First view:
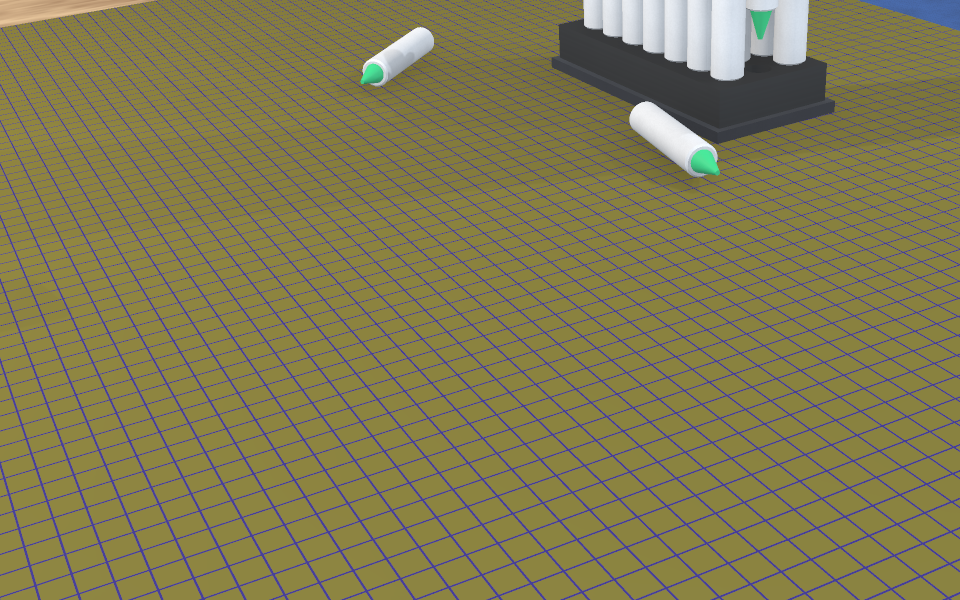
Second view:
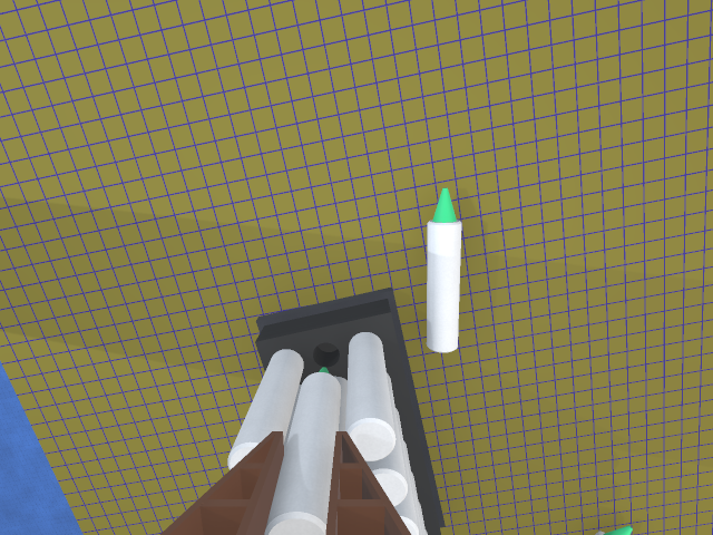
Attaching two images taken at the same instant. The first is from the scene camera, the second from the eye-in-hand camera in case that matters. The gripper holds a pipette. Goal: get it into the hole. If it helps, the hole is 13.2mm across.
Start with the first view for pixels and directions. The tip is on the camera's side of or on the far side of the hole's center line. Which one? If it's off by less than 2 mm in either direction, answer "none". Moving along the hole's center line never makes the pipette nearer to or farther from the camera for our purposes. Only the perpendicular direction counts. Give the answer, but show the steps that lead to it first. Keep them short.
The first view: tip at (760, 38), hole at (758, 68)
The second view: tip at (324, 369), hole at (326, 355)
Let g be the gap along the axis, d the offset away from the first view's camera, and s the offset to the right in the first view
s ≈ 0.2 mm
In the first view it looks 14.8 mm out along the axis: 0.95 g + 0.31 d = 14.8
In the second view it looks 6.3 mm out along the axis: 0.47 g + 0.85 d - 0.26 s = 6.3
Solving: g = 16.0 mm, d = -1.4 mm
=> none
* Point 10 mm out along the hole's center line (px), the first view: (759, 49)
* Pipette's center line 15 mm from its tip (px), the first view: (761, 9)
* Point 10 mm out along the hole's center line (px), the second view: (324, 365)
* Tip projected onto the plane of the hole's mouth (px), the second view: (326, 352)
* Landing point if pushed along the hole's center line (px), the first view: (759, 69)
